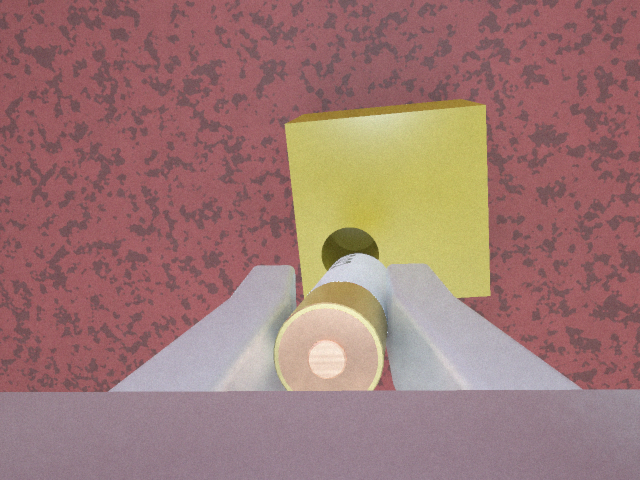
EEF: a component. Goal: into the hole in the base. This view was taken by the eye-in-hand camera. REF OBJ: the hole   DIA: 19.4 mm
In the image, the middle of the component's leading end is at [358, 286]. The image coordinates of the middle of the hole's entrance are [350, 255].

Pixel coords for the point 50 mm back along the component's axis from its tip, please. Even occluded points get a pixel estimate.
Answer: [337, 334]

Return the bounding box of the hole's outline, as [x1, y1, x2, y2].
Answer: [321, 227, 378, 282]

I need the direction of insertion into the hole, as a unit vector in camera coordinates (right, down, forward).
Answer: [0.09, -0.27, 0.96]

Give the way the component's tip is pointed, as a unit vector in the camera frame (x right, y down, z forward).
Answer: [0.14, -0.10, 0.98]

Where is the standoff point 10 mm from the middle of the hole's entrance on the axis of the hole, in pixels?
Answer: [348, 264]

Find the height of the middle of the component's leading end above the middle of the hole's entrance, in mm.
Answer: 37 mm

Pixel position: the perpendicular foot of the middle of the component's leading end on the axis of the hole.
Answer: [344, 294]

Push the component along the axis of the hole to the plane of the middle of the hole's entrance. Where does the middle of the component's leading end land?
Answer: [361, 248]

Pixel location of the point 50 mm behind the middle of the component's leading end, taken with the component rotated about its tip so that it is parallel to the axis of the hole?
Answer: [351, 376]

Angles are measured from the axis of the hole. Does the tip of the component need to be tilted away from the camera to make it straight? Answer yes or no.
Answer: no

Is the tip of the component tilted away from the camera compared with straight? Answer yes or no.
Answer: yes

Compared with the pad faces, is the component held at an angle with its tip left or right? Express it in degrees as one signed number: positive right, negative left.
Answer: 6

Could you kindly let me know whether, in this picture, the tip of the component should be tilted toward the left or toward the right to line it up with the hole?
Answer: The tip should be tilted toward the left.

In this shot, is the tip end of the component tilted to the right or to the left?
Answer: It's tilted to the right.

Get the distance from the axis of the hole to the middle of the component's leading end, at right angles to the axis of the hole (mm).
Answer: 5 mm
